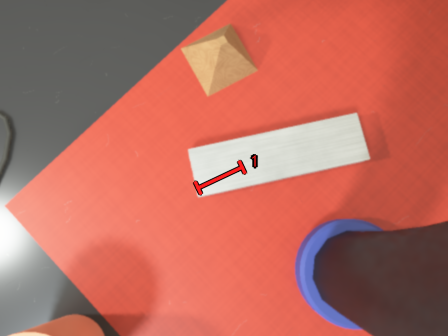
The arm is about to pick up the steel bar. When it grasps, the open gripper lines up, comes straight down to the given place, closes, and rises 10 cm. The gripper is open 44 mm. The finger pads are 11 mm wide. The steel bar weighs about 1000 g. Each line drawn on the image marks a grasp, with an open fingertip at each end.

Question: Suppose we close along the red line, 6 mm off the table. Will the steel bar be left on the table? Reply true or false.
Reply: true
